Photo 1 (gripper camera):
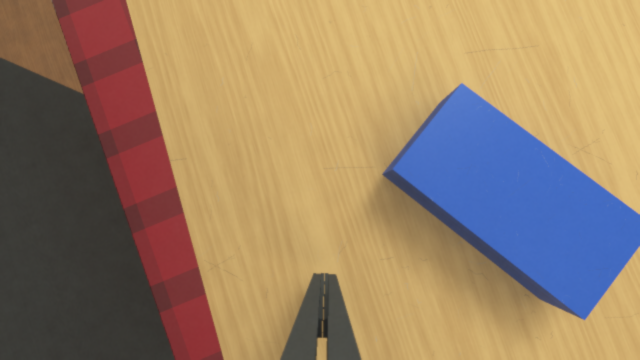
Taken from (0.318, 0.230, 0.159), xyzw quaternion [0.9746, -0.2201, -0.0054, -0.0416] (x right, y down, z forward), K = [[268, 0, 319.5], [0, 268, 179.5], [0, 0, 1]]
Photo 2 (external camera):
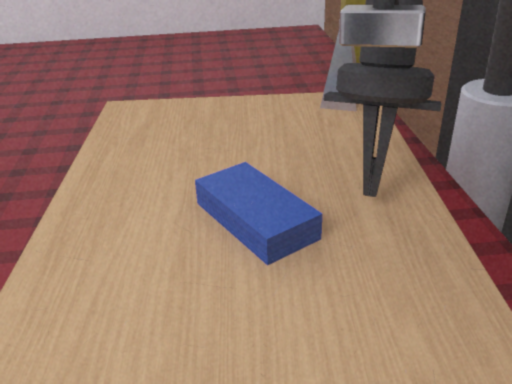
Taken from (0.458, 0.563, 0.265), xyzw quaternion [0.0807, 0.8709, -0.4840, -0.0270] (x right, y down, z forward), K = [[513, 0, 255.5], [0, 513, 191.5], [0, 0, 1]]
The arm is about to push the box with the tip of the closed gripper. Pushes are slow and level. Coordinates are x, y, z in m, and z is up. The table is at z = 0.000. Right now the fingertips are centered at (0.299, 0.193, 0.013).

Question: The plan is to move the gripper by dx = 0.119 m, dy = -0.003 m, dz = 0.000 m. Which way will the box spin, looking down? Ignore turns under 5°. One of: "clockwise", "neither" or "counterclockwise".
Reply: neither
